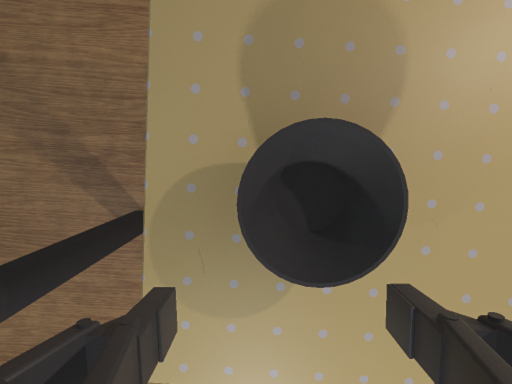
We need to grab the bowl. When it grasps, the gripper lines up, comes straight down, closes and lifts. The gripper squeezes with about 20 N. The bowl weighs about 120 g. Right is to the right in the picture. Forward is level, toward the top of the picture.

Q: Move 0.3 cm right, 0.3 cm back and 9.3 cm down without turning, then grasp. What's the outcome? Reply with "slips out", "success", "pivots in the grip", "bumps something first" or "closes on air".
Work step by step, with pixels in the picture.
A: Open fingertips: (212, 252) and (336, 250)
Their height above the table: 4.9 cm
Way in: clear.
The fingers overlap it by 0.6 cm from their tips.
Width at the pads: 2.8 cm
Once gripped, the pads press on it about 20° from head-on.
Weight: about 120 g
Center of mass: (314, 200), 6.0 cm horizontally from the middle of where it's gripped
That's more twist than the pads can resist.
Answer: pivots in the grip

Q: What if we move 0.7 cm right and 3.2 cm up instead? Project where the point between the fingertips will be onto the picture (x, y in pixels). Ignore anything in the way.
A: (308, 352)

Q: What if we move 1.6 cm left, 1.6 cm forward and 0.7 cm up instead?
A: (244, 281)

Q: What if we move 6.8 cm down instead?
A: (273, 258)
